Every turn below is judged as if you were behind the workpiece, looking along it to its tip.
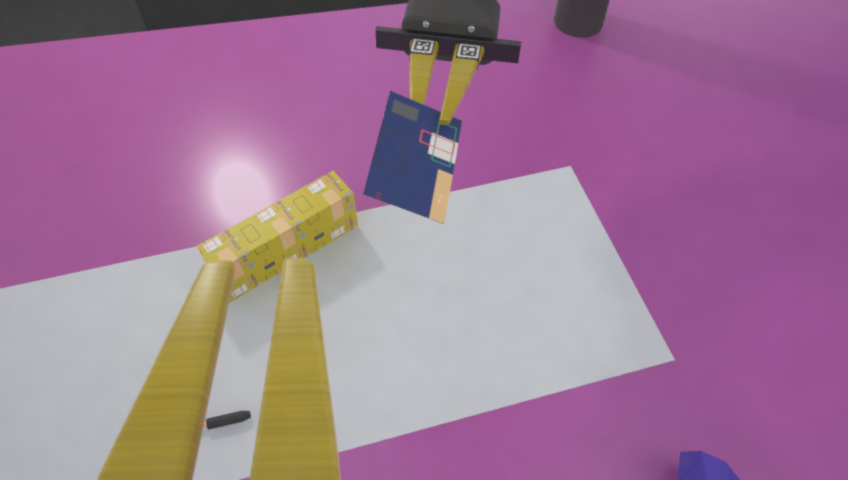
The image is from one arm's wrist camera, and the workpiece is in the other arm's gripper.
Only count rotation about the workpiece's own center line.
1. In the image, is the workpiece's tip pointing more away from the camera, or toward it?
Toward
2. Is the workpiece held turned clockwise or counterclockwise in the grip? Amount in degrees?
Counterclockwise, 23°
